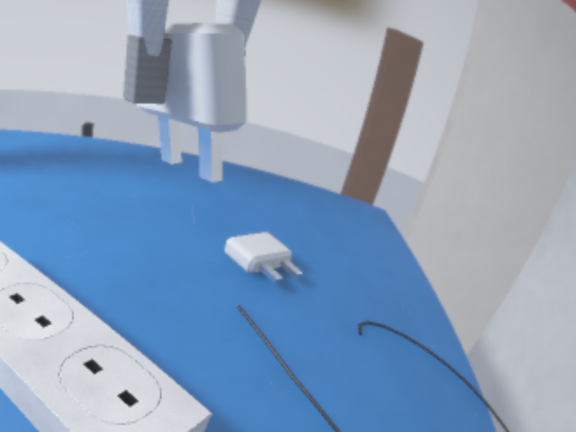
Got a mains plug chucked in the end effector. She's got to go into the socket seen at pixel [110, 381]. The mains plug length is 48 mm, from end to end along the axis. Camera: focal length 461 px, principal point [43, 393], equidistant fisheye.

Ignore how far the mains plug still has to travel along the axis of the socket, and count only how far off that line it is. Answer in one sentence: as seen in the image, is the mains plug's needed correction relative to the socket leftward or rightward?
Its needed correction is leftward.
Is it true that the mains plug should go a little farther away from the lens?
No
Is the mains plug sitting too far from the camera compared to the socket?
Yes
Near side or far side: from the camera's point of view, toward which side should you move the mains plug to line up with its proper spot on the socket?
Near side
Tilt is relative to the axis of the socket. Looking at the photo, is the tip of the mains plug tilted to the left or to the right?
To the right.
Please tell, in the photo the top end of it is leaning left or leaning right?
left
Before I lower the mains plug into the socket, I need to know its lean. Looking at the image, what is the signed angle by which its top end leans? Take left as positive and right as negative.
11°
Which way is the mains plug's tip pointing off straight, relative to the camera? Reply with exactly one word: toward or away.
toward
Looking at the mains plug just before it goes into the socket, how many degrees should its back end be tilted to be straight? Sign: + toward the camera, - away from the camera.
+2°
